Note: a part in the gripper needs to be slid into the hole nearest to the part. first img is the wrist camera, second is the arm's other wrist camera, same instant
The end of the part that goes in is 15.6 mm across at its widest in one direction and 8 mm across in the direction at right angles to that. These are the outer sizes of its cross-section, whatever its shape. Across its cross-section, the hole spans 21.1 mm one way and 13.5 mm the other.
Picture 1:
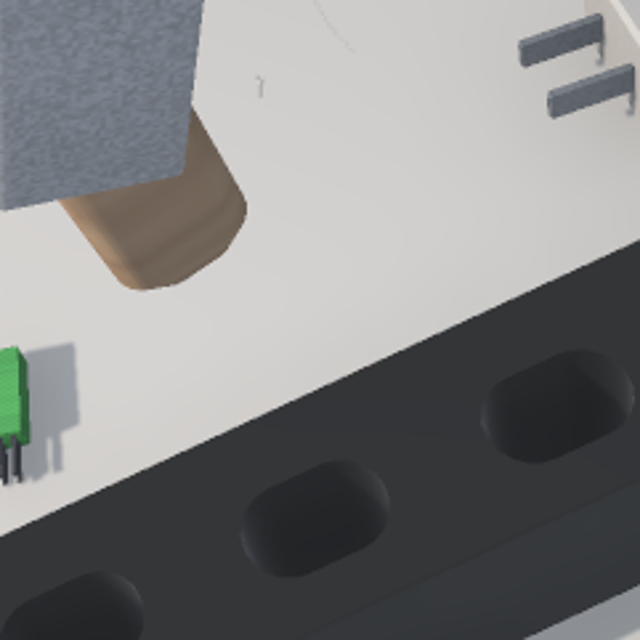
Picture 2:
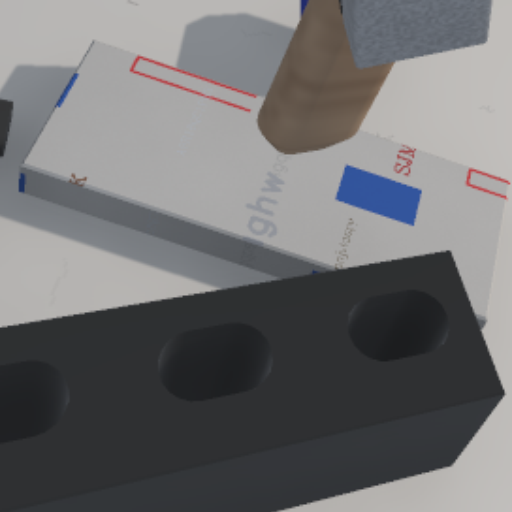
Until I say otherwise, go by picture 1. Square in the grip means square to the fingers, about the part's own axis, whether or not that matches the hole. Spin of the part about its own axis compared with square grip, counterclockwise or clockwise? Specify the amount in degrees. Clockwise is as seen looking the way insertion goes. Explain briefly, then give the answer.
Across its lower end, its midline runs from [153, 278] to [227, 228]
Square in the fingers, that would run from [150, 271] to [231, 234]
So it's rolled about 11° counterclockwise
=> Counterclockwise, 11°
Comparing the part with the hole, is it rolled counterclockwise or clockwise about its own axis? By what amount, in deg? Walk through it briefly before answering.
Across its lower end, its midline runs from [153, 278] to [227, 228]
Matched to the hole, that would run from [151, 274] to [230, 231]
So it's rolled about 7° counterclockwise
=> Counterclockwise, 7°
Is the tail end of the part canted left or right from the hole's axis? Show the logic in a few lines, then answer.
Lower end at [190, 253]
10 mm back along its center line: [159, 205]
If it were straight, that would be at [168, 199]
The difference has a component of 10.9 px left
At about 10.04 px/mm, that's 10.9 / 10.04 = 1.1 mm
Its tail end leans asin(1.1 / 10) = 6° that way, so its lower end points right
=> Left
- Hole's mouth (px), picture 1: [314, 518]
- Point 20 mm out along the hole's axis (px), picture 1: [289, 453]
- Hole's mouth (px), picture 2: [216, 360]
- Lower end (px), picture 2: [300, 138]
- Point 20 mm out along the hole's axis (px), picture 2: [233, 308]
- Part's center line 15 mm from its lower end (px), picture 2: [334, 71]
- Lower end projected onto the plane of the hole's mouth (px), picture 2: [226, 359]
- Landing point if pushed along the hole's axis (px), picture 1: [302, 523]
